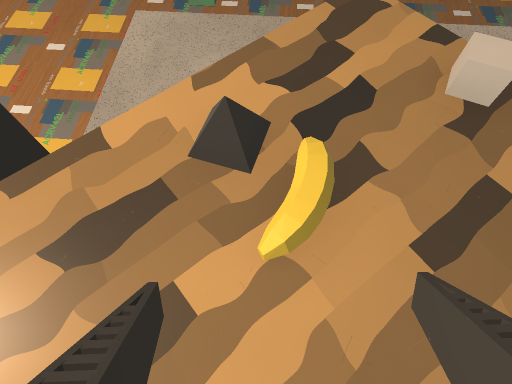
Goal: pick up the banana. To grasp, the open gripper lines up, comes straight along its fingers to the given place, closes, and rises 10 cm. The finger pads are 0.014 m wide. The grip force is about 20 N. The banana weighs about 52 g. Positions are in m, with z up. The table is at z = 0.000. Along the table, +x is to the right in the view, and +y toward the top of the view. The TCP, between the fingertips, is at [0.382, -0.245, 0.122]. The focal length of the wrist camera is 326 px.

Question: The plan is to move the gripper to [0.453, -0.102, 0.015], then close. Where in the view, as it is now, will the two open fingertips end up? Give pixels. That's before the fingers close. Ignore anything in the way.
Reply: [305, 142] and [407, 138]

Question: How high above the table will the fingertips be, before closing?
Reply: 0.015 m

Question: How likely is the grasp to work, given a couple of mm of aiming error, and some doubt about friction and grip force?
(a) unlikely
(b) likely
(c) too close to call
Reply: a

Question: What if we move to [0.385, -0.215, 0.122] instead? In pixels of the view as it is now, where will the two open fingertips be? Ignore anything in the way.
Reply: [180, 215] and [404, 207]

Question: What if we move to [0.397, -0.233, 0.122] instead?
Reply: [208, 261] and [448, 252]

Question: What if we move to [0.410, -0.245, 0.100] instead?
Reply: [248, 309] and [463, 301]

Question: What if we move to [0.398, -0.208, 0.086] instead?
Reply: [224, 232] and [397, 225]

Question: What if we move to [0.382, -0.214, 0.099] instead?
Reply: [184, 234] and [376, 227]

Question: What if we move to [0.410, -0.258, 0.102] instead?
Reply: [247, 346] and [476, 337]
